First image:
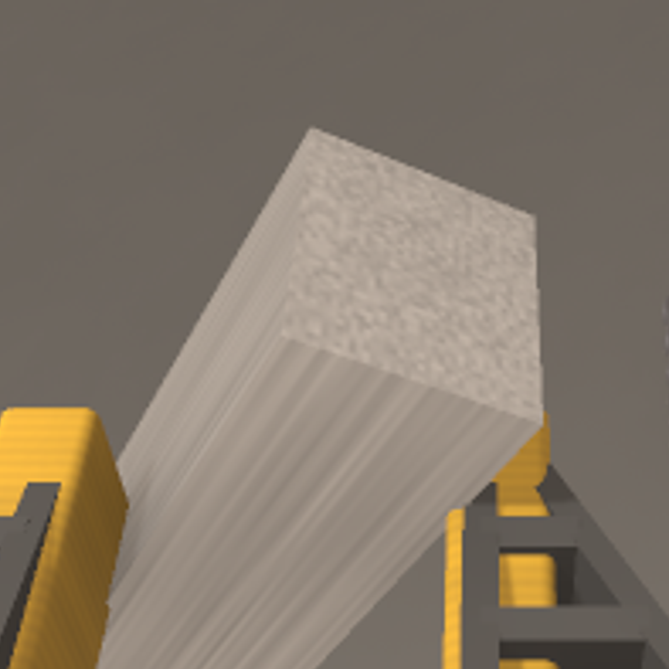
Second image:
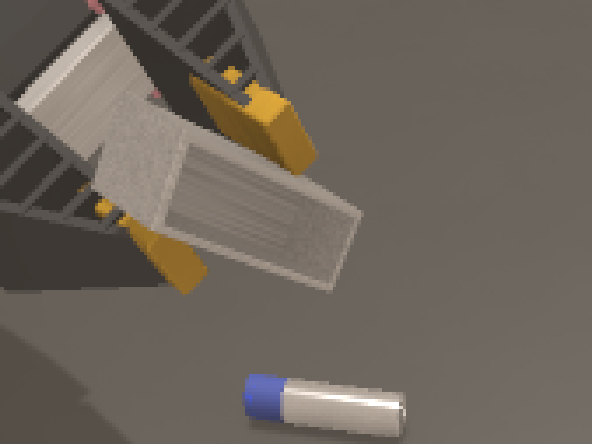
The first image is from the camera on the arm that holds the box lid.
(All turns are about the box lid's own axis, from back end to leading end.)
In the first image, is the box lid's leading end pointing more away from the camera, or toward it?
away

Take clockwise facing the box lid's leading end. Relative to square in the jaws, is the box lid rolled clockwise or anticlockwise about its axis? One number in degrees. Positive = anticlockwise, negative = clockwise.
28.8

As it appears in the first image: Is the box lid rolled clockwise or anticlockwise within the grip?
clockwise

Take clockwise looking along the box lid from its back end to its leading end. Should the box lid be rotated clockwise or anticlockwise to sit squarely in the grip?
anticlockwise

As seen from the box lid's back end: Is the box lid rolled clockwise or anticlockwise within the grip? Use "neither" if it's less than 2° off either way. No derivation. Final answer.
clockwise
